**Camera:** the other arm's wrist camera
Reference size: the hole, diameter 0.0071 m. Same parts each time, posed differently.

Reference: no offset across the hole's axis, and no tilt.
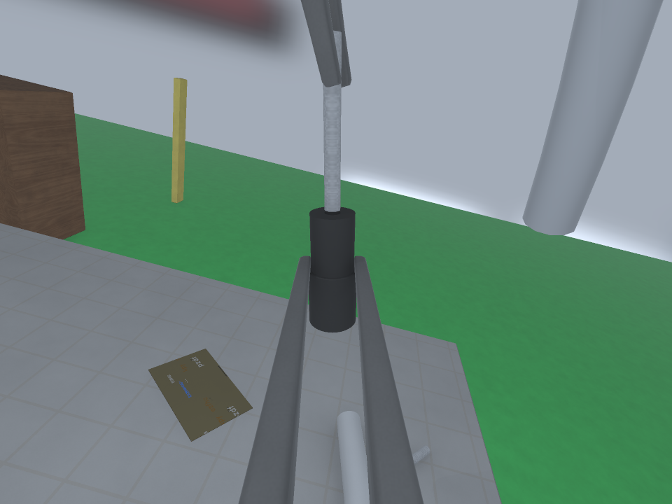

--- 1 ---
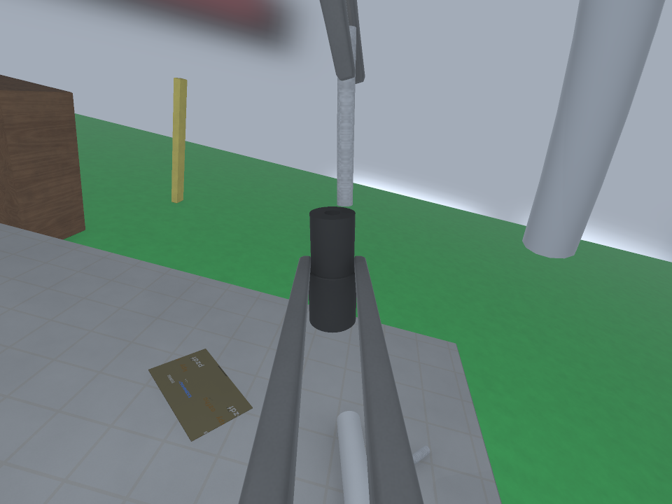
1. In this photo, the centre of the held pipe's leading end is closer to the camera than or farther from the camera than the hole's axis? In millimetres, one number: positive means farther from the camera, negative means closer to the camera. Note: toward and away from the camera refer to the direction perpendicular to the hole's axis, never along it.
1.8

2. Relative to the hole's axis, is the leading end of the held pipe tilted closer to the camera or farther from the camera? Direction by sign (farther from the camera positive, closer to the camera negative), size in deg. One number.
0.0

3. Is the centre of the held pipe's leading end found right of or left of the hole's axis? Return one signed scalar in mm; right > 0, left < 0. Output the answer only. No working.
5.3

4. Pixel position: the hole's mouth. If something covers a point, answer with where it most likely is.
(332, 212)

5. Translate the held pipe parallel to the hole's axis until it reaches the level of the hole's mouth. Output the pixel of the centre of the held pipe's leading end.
(344, 211)

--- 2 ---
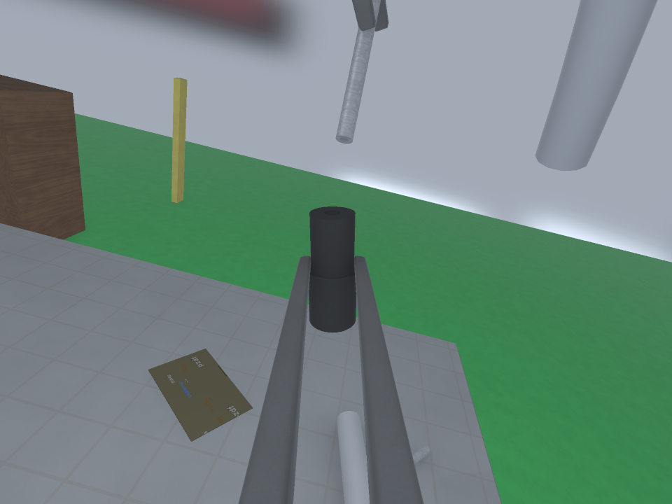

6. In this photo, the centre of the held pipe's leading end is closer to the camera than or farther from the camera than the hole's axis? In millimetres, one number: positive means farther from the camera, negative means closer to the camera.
-2.0

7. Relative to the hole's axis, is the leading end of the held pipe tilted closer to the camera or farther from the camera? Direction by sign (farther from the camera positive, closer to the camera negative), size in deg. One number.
-30.2

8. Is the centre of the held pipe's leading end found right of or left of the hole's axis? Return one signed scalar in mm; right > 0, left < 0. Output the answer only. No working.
4.7

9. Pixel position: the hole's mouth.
(332, 212)

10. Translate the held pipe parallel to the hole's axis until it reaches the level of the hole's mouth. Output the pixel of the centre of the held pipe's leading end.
(343, 214)
